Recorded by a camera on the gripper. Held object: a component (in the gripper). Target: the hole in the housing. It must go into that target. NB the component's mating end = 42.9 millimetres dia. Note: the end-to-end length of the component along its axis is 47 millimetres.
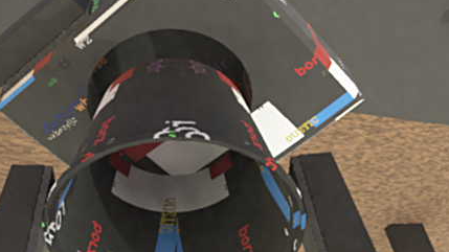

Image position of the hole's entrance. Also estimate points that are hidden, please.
(169, 102)

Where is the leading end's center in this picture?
(172, 121)

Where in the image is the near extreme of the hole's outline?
(166, 28)

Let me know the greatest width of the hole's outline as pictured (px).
166

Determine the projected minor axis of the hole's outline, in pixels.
135

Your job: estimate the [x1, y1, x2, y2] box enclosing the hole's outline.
[86, 29, 252, 164]

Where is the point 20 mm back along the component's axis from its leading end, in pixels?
(173, 165)

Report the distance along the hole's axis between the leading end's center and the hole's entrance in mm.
5 mm

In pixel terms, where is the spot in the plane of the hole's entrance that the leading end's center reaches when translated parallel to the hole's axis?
(172, 111)

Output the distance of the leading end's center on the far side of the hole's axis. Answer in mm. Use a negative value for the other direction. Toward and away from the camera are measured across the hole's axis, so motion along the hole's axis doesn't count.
3

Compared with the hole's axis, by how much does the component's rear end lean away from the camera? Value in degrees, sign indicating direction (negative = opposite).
0

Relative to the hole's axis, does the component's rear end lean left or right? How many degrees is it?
1° left

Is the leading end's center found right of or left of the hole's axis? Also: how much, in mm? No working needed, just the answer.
1 mm right

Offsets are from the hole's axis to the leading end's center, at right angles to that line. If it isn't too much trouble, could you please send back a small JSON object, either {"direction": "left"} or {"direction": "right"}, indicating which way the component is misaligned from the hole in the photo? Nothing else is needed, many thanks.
{"direction": "right"}
